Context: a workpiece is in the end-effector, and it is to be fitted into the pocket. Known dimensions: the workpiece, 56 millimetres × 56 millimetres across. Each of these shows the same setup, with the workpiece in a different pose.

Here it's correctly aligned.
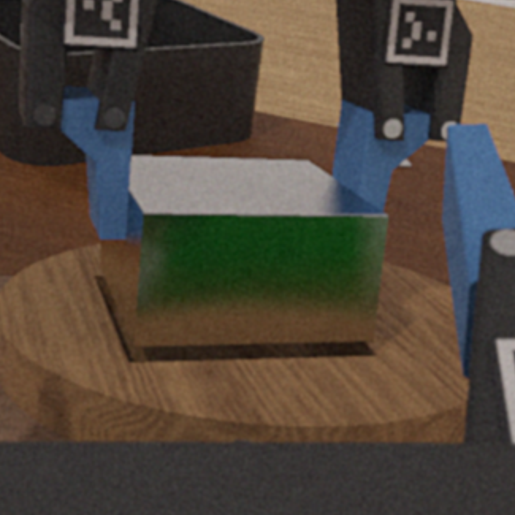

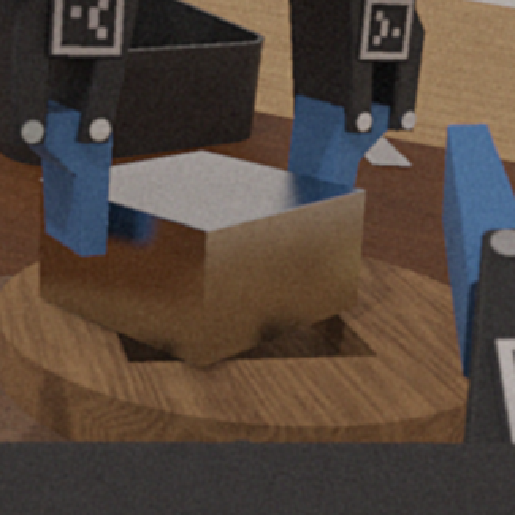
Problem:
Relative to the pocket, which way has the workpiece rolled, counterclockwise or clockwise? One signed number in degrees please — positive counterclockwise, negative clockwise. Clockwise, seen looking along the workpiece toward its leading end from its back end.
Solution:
32.6
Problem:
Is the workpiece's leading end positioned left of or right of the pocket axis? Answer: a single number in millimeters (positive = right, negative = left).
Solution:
-7
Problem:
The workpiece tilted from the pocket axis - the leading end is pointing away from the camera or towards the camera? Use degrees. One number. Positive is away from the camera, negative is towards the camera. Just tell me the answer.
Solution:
0.6
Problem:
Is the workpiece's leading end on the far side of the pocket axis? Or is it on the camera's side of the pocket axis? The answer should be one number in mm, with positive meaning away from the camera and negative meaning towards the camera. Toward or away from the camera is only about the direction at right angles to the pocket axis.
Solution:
0
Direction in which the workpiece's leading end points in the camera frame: [-0.05, 0.98, 0.21]

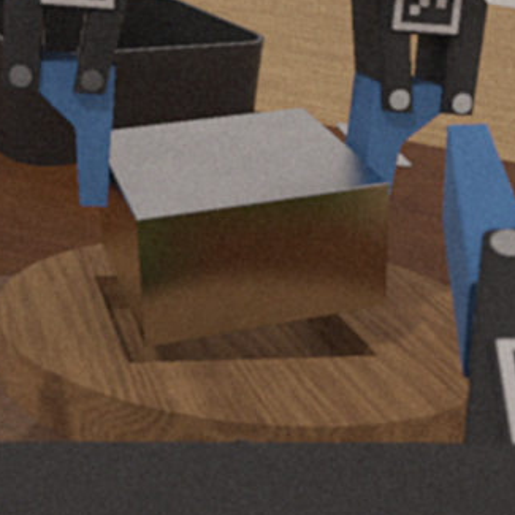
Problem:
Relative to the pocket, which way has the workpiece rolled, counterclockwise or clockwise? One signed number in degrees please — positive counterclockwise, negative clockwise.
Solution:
1.5
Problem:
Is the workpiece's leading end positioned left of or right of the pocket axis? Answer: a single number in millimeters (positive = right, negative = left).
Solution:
1
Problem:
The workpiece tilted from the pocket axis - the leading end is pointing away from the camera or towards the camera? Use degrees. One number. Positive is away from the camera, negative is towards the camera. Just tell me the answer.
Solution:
9.4
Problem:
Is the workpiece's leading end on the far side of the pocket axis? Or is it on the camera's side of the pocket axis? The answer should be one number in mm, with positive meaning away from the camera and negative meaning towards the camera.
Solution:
-2
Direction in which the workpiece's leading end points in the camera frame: [0.03, 0.93, 0.36]

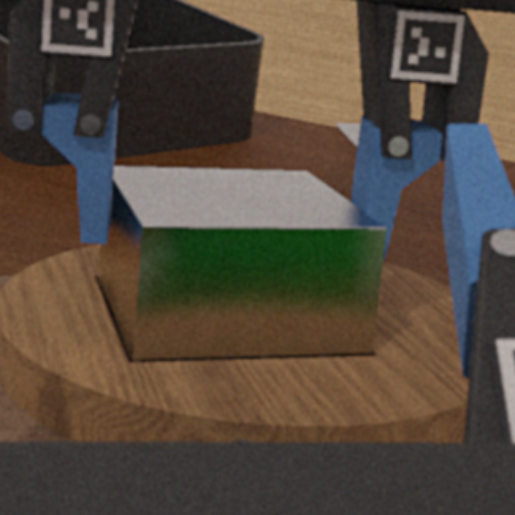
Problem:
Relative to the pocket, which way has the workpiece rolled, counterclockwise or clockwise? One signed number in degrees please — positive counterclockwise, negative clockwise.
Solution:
0.0
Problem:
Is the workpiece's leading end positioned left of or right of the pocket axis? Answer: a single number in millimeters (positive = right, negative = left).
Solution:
0
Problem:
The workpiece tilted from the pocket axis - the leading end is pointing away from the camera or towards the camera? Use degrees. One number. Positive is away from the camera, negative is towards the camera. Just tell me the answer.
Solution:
0.0
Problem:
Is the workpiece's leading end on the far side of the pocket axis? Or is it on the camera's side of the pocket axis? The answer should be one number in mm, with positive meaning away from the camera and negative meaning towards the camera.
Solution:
0
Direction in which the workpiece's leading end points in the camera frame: [-0.09, 0.98, 0.20]

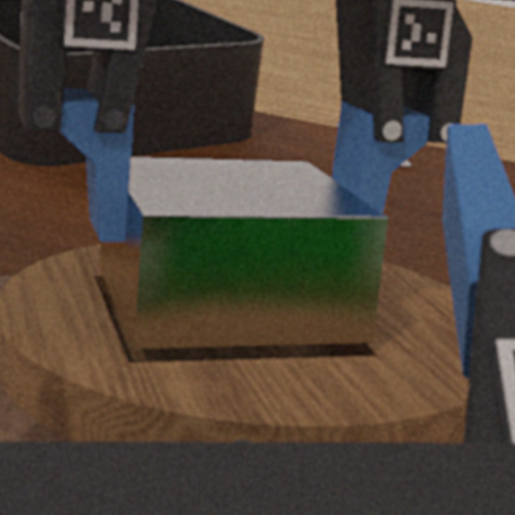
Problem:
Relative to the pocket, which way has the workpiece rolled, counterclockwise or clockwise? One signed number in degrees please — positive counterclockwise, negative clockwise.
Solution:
0.0
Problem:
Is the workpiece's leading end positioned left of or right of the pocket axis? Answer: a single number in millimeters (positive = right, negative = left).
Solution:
0
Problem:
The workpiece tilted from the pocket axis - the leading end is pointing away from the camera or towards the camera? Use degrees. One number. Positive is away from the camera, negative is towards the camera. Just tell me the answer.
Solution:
0.1
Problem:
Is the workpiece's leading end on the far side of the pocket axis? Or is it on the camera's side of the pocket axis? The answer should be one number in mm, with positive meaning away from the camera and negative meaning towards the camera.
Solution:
0
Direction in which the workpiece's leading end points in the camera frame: [-0.08, 0.98, 0.20]

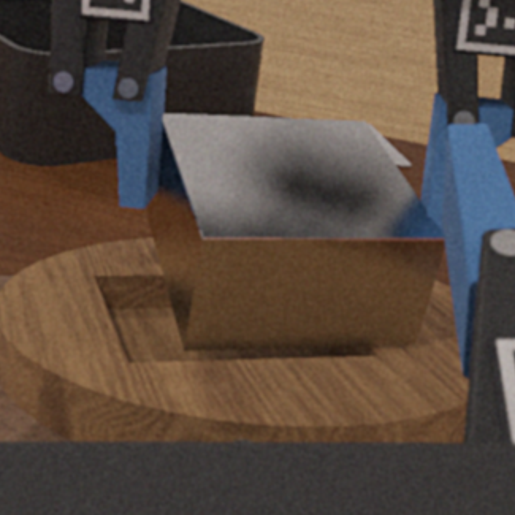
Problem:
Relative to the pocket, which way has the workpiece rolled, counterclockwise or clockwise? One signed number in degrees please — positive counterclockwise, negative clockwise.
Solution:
0.0
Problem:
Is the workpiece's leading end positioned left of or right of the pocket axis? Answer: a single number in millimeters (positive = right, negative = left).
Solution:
11
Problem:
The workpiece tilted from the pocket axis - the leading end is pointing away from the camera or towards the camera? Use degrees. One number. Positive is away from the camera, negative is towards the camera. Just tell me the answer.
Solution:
16.7
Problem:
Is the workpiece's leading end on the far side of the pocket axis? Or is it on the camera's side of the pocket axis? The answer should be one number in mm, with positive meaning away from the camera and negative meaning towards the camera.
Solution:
4
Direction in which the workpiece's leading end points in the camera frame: [-0.16, 0.87, 0.47]
